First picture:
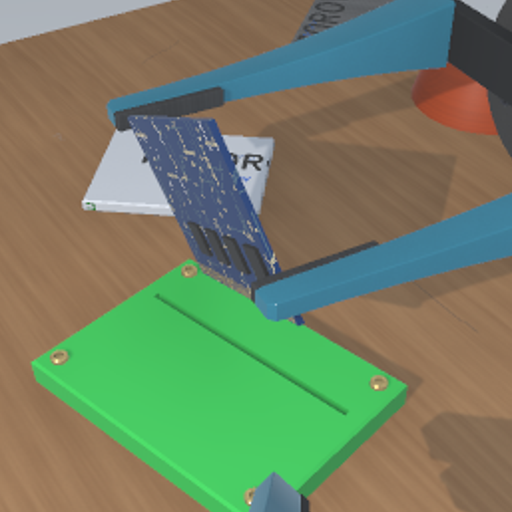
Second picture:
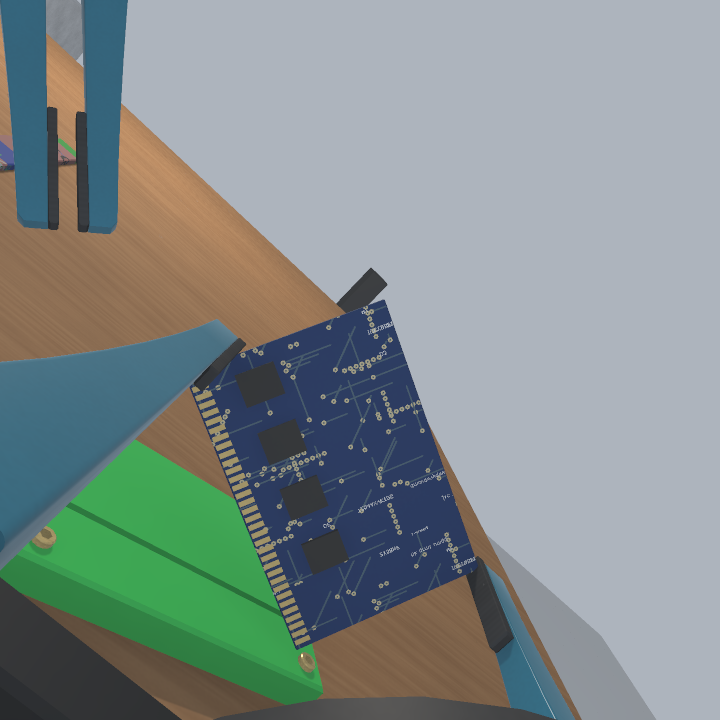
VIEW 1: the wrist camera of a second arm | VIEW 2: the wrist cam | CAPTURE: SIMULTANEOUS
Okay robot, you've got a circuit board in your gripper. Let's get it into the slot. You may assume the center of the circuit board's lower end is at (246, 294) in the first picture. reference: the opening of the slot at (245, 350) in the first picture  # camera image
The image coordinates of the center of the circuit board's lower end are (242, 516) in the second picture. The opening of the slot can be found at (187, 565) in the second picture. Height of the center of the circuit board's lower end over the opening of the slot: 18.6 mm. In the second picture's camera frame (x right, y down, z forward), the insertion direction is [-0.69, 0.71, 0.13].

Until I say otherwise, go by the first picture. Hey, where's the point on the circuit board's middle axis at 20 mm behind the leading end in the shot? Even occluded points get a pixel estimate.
(214, 224)

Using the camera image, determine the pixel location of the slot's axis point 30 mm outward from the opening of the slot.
(241, 262)

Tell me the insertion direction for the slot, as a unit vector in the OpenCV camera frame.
[-0.02, 0.69, 0.73]

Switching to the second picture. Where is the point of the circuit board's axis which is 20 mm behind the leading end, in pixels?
(324, 482)

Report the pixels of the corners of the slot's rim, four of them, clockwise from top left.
(56, 495), (292, 617), (293, 623), (55, 501)

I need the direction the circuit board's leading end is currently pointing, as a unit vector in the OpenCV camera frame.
[-0.92, 0.36, -0.14]

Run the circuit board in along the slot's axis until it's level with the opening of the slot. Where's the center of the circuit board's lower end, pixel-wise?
(188, 570)

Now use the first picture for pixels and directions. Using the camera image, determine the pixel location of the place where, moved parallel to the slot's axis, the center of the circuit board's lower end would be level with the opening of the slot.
(249, 347)

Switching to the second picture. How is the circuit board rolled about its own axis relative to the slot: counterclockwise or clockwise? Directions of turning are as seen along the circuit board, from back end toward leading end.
Clockwise

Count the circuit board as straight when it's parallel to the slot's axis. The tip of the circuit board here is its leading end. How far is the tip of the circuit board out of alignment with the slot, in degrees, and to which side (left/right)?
23.6 degrees, left

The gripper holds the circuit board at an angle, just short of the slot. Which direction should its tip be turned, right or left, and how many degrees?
Right, 23.6 degrees

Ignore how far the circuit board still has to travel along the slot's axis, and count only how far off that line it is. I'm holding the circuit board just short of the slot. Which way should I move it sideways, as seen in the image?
Left.

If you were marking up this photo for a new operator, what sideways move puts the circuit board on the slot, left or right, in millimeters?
Left, 0.8 mm

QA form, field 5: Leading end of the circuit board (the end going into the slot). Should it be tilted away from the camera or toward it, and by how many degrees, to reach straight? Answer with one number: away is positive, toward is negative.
17.3°

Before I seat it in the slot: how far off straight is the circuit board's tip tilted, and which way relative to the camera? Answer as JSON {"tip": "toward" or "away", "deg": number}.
{"tip": "toward", "deg": 17.3}

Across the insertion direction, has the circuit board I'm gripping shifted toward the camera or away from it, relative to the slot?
It has shifted toward the camera.

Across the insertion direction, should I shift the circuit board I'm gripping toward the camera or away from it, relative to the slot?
I should shift it away from the camera.
